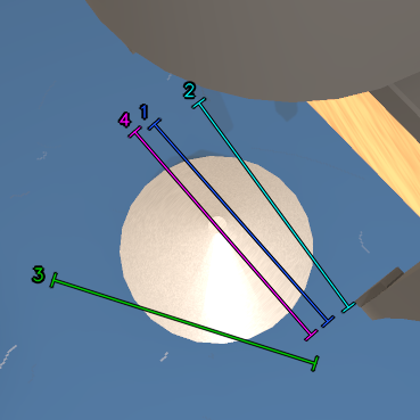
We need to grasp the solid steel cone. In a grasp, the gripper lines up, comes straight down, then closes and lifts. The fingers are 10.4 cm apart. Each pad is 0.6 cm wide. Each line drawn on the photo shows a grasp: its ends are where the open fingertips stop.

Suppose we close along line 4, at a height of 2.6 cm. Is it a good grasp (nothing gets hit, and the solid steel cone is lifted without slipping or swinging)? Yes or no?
No
